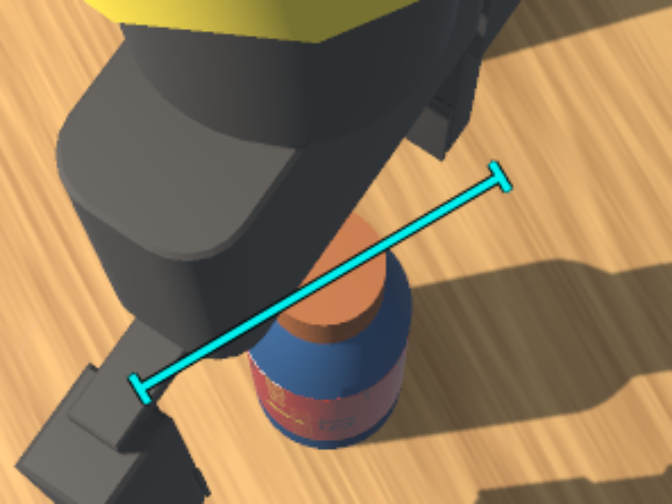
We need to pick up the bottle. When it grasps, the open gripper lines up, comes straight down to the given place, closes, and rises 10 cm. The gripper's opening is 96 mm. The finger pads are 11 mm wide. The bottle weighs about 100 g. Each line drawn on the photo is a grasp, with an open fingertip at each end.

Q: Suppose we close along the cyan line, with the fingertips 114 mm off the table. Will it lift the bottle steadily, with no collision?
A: Yes.
